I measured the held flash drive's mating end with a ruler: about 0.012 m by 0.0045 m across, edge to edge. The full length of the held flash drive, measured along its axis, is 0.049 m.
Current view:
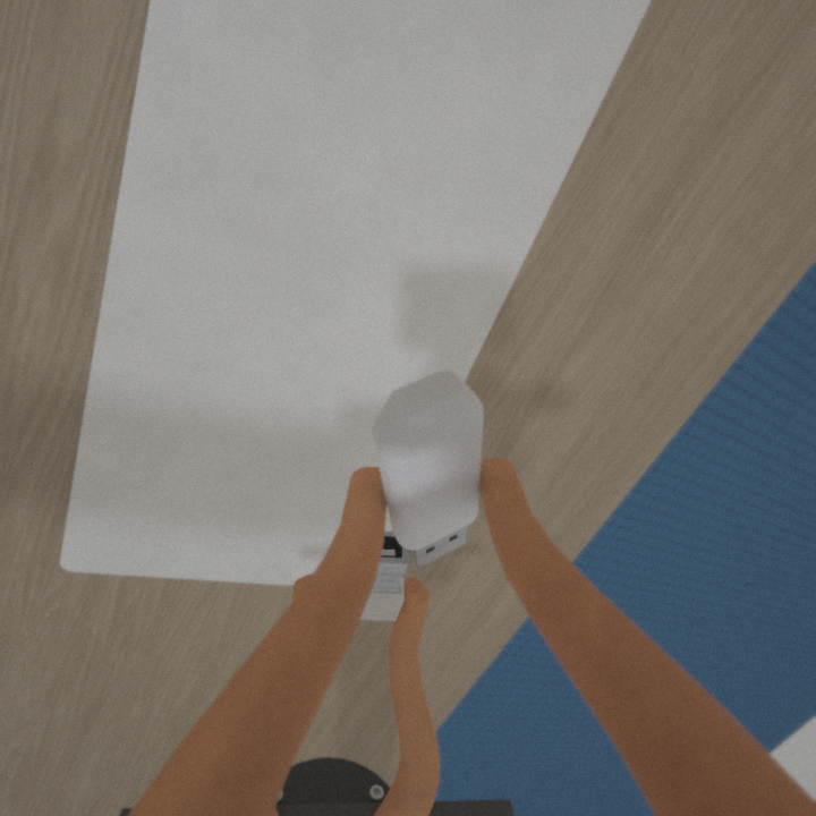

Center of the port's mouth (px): [372, 545]
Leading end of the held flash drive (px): [437, 547]
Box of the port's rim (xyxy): [342, 533, 402, 558]
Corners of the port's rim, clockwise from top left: [343, 533], [401, 537], [402, 558], [342, 555]
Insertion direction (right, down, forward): [-0.18, 0.67, 0.72]
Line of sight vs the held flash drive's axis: 25°
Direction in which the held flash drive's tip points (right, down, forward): [0.07, 0.63, 0.78]
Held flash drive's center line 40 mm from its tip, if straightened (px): [491, 421]
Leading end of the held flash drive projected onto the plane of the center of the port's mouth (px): [435, 550]
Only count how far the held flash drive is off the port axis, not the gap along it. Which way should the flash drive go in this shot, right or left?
It should go left.
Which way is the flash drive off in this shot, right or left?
It's off to the right.
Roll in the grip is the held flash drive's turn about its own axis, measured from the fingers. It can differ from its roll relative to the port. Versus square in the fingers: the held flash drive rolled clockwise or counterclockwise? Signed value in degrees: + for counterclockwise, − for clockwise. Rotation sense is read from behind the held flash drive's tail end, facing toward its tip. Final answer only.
25
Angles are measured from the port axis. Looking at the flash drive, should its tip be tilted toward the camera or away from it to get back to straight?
toward
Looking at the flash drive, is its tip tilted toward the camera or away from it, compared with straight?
away
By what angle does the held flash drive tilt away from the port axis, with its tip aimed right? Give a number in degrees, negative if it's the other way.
13
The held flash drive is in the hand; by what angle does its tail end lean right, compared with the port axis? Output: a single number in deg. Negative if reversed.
-13
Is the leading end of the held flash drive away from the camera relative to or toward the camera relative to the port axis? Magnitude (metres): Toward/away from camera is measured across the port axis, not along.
Away, 0.004 m
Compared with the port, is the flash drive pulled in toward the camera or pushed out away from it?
Pushed out
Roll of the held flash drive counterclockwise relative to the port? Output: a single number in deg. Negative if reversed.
25
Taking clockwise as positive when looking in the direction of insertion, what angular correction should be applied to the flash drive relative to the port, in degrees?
25°
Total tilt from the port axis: 15°
